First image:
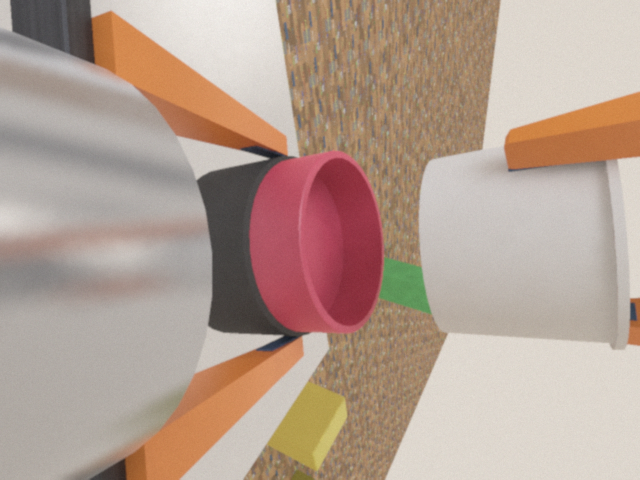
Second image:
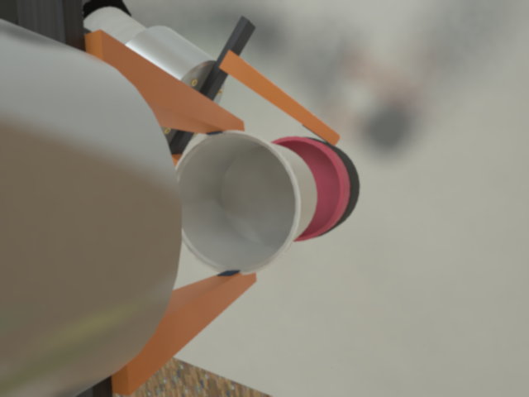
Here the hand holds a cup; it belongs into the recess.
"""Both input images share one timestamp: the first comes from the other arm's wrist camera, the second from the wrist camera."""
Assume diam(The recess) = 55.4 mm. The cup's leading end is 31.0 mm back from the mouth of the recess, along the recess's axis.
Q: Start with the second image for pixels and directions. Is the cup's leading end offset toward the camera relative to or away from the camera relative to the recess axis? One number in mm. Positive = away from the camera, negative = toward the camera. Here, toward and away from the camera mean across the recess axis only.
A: 3

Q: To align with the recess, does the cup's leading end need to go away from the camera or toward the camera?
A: Toward

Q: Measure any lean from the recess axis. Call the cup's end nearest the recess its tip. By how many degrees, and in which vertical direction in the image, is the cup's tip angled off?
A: 2° up

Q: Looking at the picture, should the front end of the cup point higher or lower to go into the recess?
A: lower

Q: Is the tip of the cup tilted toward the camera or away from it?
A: away

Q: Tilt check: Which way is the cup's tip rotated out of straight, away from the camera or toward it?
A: The tip is rotated 2° away from the camera.
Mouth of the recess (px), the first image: (349, 241)
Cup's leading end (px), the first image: (442, 245)
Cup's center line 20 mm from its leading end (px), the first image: (516, 240)
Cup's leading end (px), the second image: (266, 195)
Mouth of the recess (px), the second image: (291, 189)
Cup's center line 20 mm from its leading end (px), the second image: (251, 199)
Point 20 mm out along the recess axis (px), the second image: (279, 190)
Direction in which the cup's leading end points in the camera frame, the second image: [0.34, -0.08, 0.94]
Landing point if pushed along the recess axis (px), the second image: (286, 192)
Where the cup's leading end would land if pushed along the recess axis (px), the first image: (348, 251)
